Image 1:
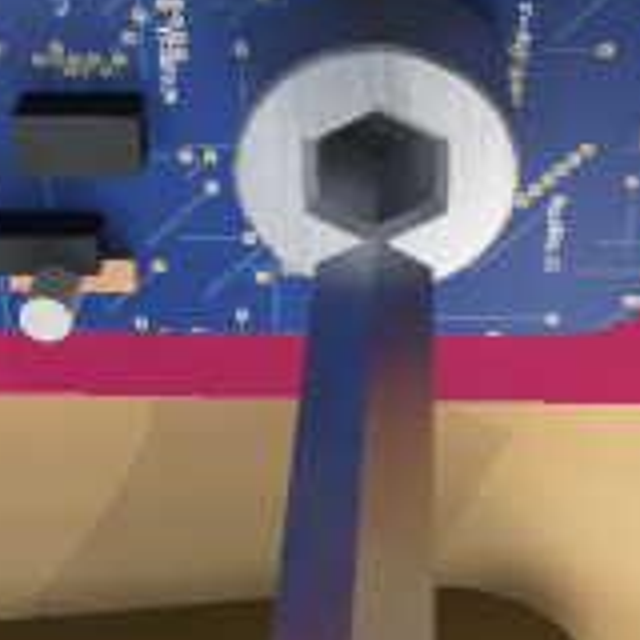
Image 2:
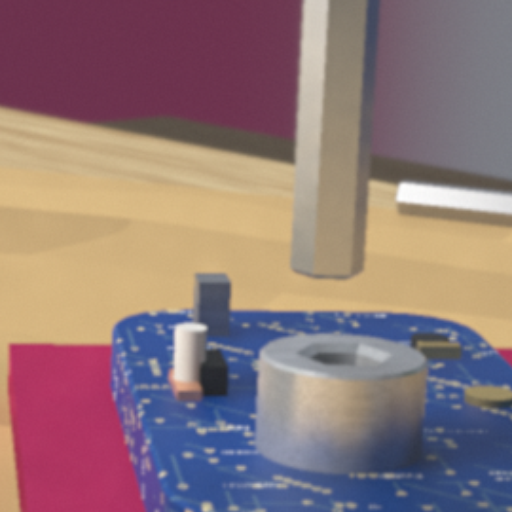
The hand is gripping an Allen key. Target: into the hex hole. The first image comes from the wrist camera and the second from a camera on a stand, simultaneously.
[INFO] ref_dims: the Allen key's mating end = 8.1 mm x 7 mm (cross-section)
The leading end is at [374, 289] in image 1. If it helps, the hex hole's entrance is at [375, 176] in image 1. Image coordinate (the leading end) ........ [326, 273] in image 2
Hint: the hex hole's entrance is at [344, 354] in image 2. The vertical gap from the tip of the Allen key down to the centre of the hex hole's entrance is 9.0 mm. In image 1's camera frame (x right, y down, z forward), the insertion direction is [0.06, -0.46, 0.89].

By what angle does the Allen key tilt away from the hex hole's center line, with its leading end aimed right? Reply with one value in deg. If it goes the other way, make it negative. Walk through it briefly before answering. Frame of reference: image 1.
Leading end at [374, 289]
20 mm back along its center line: [359, 529]
If it were straight, that would be at [366, 529]
The difference has a component of 7.1 px left
At about 20.8 px/mm, that's 7.1 / 20.8 = 0.3 mm
Its back end leans asin(0.3 / 20) = 1° that way, so its leading end points right
Answer: +1
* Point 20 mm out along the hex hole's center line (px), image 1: [369, 372]
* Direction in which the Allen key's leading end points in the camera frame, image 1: [0.07, -0.46, 0.89]
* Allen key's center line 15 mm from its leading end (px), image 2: [334, 135]
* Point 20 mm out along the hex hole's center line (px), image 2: [355, 173]
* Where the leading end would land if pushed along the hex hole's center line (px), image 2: [322, 354]
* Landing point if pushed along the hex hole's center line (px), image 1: [376, 208]
